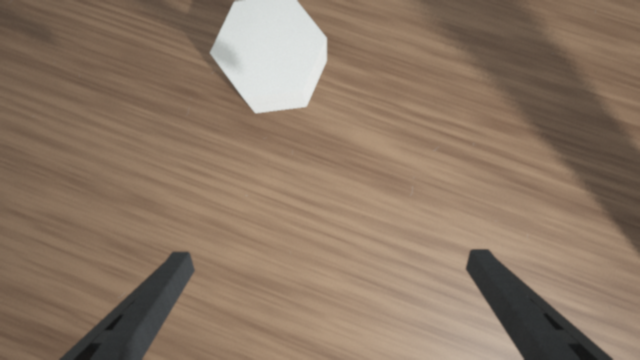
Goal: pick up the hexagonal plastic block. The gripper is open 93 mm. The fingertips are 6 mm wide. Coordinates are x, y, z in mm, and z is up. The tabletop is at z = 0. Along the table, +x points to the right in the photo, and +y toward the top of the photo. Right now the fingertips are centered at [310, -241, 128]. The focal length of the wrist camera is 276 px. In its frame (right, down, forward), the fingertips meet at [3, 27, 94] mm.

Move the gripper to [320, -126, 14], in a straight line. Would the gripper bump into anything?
Yes.

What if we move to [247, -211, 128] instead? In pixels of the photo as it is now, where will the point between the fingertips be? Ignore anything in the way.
[152, 171]

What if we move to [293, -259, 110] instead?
[285, 296]

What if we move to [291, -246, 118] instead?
[278, 267]

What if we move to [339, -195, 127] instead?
[410, 125]

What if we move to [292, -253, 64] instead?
[296, 259]

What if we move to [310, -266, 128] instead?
[328, 337]
